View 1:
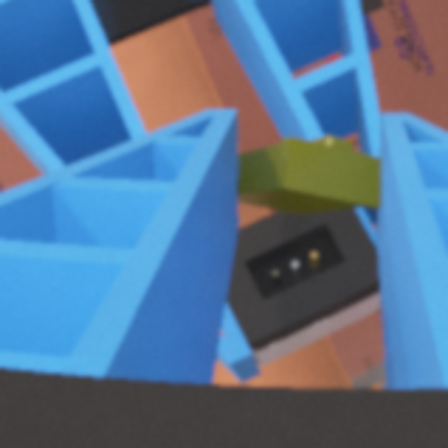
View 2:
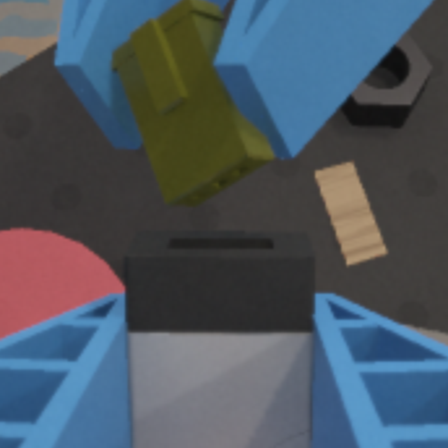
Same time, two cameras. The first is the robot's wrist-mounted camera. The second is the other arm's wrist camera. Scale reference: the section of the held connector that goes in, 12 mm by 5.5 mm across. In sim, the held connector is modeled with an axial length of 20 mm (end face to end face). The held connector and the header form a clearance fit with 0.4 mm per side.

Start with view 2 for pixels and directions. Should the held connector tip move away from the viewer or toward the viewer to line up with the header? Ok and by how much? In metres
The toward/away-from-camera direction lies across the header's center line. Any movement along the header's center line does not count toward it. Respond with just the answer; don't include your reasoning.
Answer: away, 0.009 m

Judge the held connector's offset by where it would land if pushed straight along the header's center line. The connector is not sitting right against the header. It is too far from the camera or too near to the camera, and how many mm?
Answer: Too near to the camera, by 9 mm.

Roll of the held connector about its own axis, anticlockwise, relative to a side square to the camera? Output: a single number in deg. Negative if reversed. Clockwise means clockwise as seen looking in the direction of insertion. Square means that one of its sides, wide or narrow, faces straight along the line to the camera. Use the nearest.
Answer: -31

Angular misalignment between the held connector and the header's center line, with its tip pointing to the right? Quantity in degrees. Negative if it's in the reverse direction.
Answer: 21

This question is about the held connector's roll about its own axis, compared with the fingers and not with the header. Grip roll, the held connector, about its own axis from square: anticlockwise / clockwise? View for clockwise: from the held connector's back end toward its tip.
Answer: clockwise

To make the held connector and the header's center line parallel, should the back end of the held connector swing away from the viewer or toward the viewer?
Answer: toward

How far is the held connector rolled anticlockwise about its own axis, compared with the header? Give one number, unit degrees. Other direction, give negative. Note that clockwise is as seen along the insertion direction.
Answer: -31
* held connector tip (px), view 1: [260, 186]
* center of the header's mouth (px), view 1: [294, 261]
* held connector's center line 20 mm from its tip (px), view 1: [338, 173]
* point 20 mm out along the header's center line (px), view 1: [290, 221]
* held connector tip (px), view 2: [220, 183]
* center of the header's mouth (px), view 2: [220, 243]
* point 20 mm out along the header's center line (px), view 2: [220, 77]
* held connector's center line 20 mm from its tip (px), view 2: [161, 31]
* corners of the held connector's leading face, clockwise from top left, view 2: [166, 206], [248, 155], [275, 159], [195, 207]
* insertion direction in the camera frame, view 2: [-0.01, 0.99, 0.11]
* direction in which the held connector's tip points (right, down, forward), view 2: [0.37, 0.88, -0.30]
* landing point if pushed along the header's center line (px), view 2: [221, 260]
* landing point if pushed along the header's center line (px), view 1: [264, 205]
